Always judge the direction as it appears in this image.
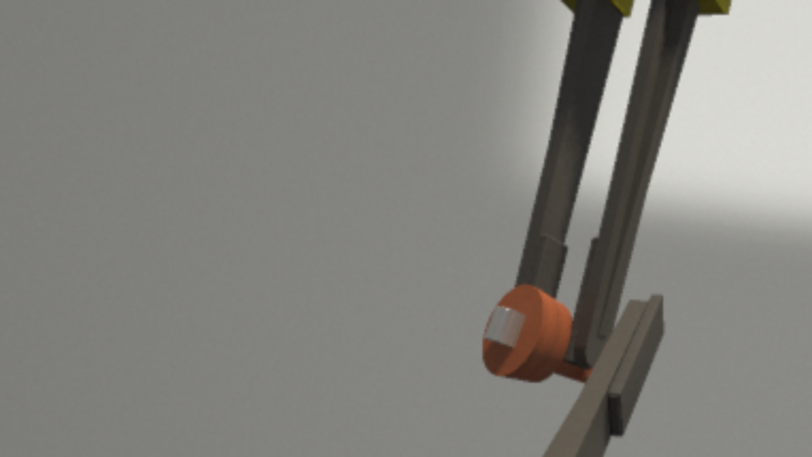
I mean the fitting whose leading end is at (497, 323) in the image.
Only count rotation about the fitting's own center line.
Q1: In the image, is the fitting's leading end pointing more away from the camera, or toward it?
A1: toward
